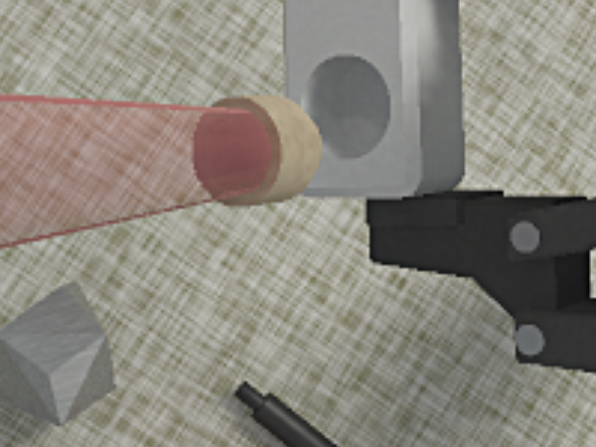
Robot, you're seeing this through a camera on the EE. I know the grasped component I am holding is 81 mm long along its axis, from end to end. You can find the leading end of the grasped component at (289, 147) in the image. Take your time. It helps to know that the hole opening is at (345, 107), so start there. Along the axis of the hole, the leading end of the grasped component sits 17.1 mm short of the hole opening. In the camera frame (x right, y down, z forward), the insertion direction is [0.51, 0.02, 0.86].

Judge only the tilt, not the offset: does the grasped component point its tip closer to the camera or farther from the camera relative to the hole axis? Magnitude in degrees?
0.1 deg farther

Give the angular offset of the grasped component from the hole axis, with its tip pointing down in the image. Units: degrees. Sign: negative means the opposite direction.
-0.1

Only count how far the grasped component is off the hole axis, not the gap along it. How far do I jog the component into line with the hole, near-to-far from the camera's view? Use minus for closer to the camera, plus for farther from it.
+0.8 mm

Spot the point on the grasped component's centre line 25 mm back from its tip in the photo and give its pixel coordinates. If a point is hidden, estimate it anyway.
(181, 156)

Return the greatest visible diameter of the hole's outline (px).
105

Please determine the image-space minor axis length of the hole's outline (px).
89

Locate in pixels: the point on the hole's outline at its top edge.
(342, 54)

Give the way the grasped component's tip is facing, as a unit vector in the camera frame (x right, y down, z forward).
[0.51, 0.02, 0.86]

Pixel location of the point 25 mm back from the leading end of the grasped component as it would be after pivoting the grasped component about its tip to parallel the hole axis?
(181, 155)

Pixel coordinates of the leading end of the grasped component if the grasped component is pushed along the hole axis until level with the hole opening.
(351, 143)
